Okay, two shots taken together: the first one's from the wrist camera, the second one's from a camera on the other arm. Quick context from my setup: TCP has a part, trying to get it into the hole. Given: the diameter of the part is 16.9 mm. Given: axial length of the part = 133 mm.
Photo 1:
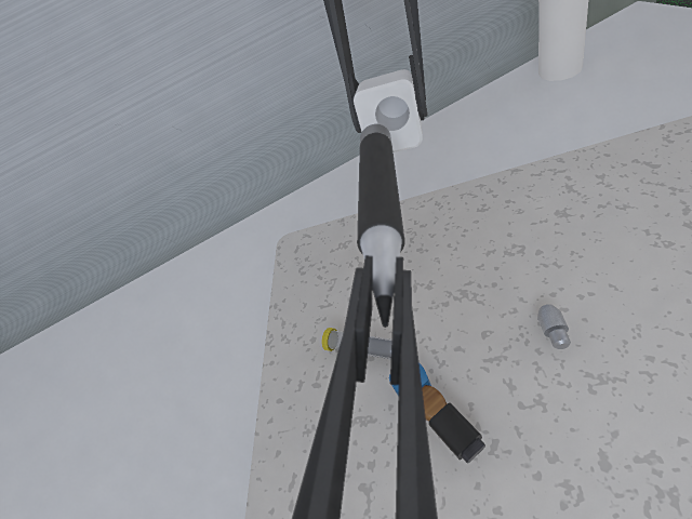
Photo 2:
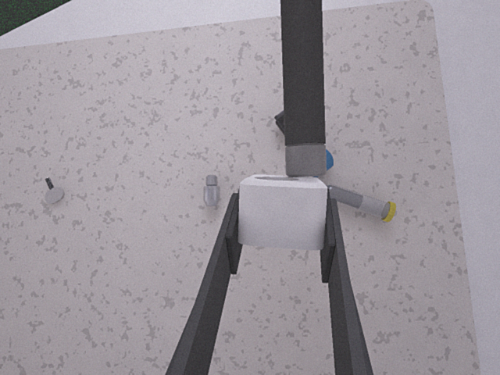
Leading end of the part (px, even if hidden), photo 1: (375, 138)
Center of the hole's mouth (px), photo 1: (392, 114)
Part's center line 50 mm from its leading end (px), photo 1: (377, 182)
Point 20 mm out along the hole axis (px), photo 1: (390, 127)
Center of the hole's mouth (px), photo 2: (276, 178)
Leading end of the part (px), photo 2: (305, 176)
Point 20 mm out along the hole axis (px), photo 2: (279, 126)
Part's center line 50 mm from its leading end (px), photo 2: (302, 55)
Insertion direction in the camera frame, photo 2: [-0.04, 0.99, 0.10]
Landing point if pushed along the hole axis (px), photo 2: (305, 178)
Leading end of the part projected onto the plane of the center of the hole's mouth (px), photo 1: (375, 138)
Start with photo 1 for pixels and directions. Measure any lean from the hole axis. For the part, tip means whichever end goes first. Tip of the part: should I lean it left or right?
Right.
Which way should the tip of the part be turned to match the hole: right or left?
Right
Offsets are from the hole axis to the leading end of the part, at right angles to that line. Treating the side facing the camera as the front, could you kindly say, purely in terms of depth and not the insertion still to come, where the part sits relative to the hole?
Behind it
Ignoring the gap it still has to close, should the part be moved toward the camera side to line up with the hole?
Yes
